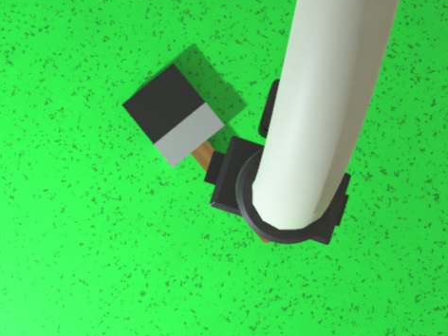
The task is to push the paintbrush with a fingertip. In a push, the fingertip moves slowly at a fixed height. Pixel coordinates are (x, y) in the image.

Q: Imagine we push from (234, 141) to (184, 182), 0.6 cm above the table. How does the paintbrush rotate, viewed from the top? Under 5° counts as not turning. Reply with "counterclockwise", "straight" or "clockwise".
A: clockwise

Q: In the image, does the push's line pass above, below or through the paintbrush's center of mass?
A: Below it

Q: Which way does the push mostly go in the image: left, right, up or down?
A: left
